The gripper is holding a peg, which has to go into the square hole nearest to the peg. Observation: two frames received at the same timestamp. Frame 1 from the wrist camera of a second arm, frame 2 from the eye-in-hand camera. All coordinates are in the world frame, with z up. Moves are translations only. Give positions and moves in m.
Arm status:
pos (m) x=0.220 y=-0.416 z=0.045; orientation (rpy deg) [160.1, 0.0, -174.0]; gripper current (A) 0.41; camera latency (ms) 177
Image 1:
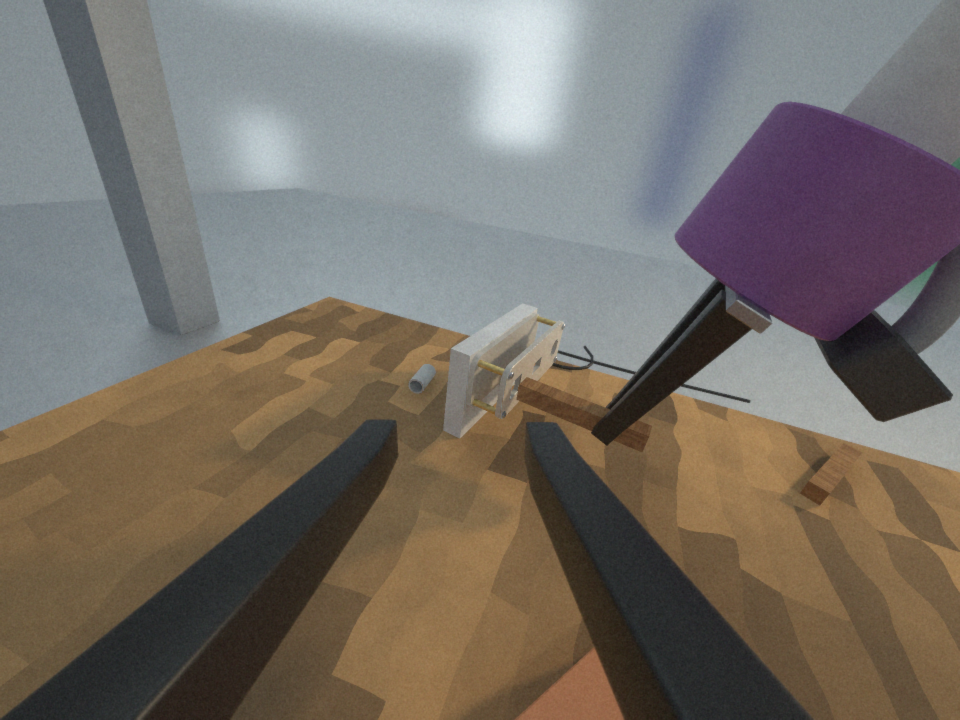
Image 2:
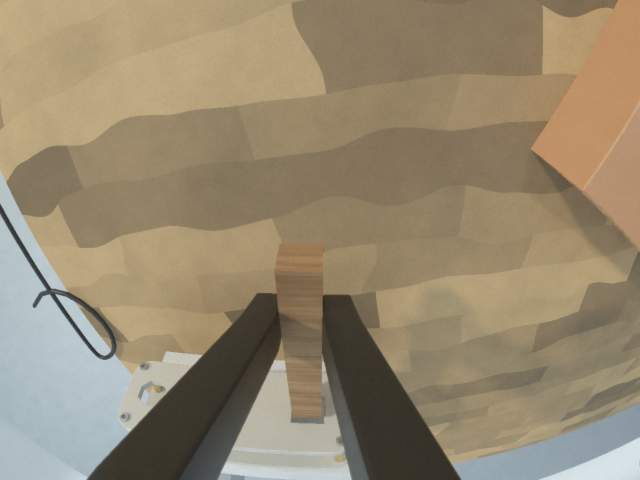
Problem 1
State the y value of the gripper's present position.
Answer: -0.416 m
